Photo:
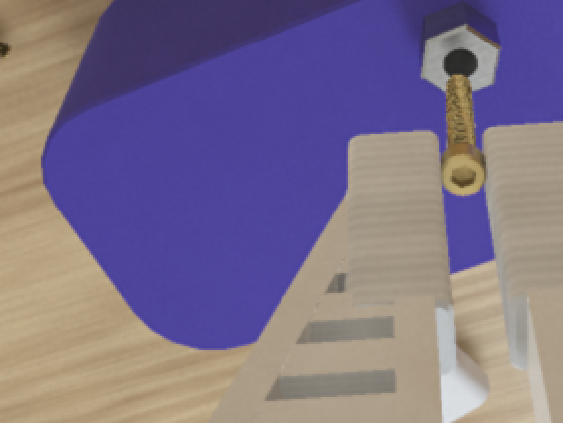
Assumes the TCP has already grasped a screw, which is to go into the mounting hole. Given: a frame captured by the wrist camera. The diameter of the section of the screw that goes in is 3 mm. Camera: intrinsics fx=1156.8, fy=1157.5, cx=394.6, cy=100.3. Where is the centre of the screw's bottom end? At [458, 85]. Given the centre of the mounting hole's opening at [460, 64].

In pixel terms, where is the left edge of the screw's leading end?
[445, 87]
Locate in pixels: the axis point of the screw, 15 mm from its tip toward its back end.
[462, 149]
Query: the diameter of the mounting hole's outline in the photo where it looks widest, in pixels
35 px
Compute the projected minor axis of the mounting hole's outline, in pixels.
30 px
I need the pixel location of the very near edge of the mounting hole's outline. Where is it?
[458, 48]
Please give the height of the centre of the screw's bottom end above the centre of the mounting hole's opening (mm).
5.5 mm
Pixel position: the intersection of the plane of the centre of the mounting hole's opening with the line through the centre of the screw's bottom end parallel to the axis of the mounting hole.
[455, 62]
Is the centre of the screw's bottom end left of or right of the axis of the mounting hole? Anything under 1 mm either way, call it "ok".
ok
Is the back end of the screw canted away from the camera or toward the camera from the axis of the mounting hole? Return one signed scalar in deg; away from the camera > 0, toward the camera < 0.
-5
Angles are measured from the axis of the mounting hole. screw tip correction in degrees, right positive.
-2
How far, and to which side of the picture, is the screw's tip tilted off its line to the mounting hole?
2° to the right
